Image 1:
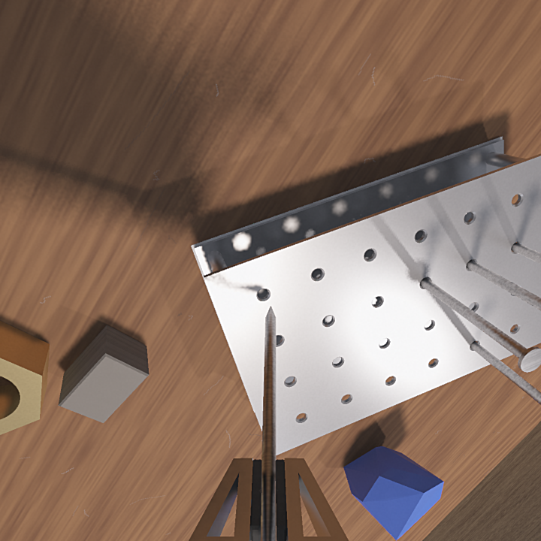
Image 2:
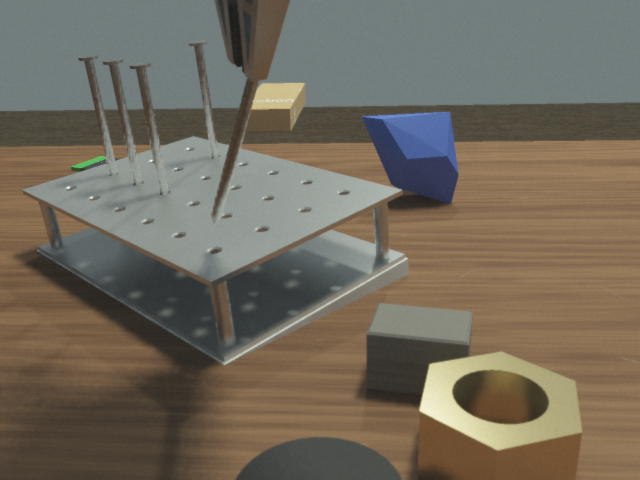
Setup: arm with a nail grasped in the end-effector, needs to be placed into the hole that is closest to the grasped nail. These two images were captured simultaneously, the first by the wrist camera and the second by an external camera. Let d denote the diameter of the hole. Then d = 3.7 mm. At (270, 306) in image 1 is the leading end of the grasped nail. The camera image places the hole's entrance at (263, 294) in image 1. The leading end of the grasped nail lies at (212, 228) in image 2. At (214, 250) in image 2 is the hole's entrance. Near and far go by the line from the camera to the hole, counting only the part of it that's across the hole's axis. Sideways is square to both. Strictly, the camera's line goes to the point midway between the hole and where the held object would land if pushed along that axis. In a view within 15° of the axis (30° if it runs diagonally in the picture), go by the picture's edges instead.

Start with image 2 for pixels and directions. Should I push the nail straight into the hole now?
No. Swing the nail's back end 21° left and 10° farther from the camera, pivoting on its tip. Shift the nail 0.6 mm closer to the camera. Then push it straight in.
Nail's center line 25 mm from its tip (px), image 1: (269, 376)
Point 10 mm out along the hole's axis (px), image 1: (272, 310)
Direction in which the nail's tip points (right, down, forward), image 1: [0.01, -0.66, 0.76]
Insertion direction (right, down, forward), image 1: [-0.26, -0.40, 0.88]
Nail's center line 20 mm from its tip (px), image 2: (228, 168)
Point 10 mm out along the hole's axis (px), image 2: (209, 219)
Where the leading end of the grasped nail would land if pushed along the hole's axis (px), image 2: (215, 249)
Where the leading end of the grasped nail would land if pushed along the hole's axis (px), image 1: (265, 296)
